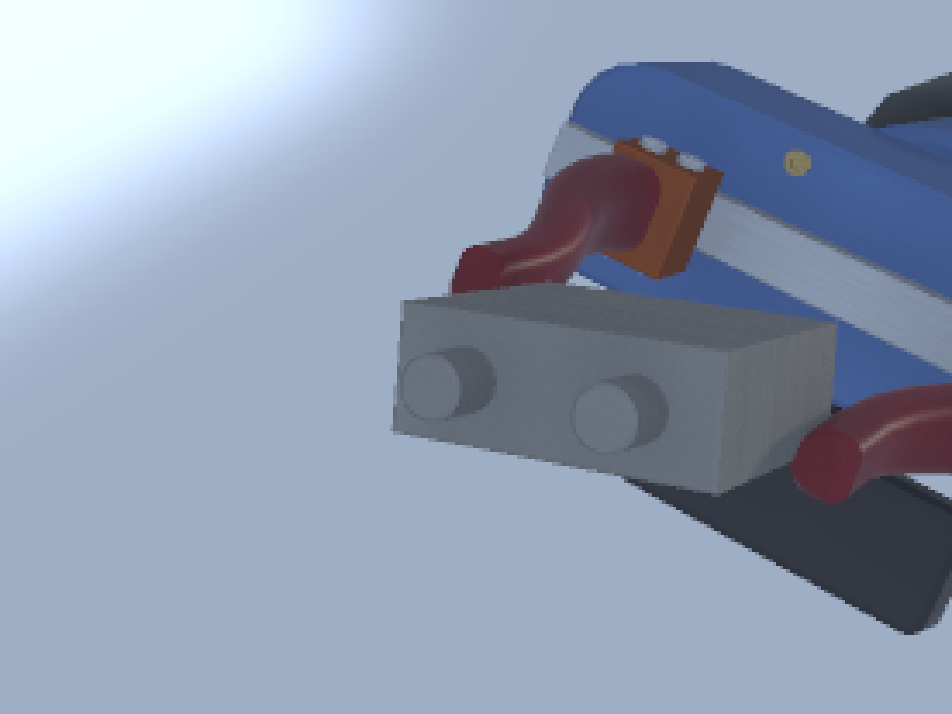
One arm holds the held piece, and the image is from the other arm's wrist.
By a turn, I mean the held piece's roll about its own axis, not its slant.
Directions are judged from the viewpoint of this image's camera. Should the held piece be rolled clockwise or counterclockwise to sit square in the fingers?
clockwise

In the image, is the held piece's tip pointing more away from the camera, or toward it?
toward
